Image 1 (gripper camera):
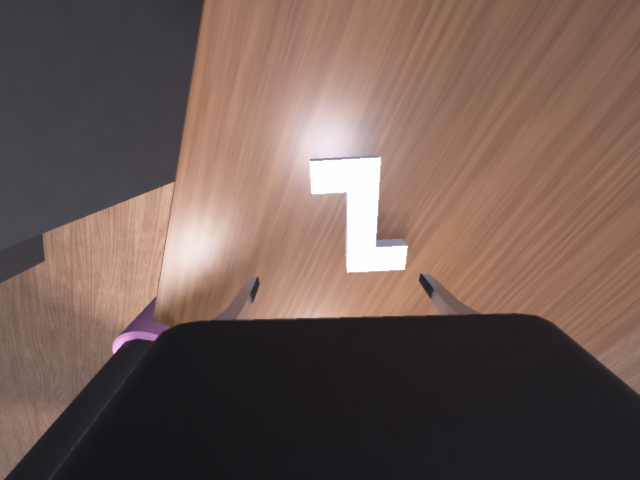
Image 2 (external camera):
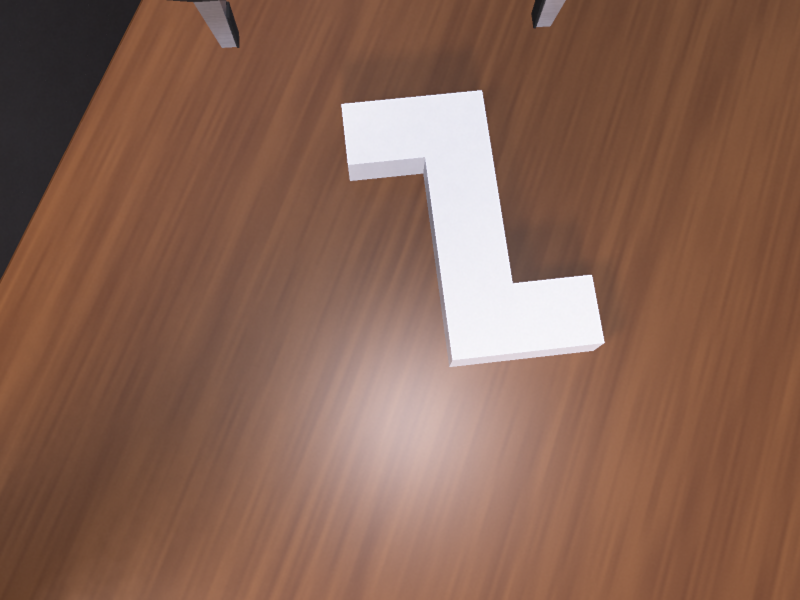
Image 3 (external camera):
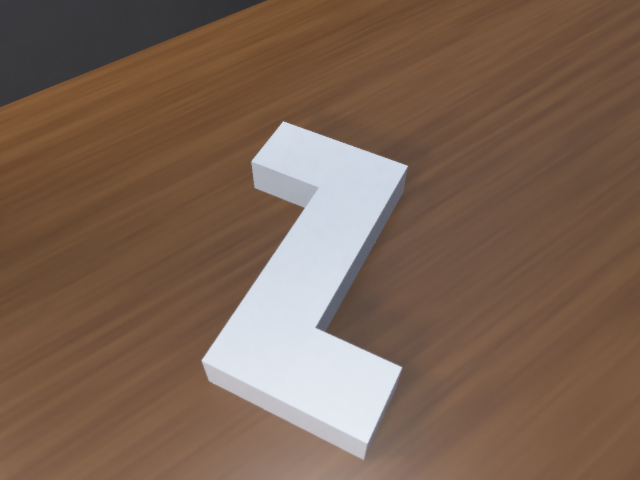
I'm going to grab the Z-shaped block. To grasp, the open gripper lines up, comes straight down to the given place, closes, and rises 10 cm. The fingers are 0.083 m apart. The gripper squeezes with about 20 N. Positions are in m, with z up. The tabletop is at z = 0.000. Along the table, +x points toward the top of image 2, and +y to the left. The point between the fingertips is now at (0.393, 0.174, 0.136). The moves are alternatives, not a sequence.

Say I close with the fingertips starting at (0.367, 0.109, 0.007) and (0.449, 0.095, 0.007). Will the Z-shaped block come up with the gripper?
No

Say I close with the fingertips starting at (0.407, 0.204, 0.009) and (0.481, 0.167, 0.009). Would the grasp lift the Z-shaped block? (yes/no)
no

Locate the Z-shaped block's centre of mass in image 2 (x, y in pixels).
(465, 225)
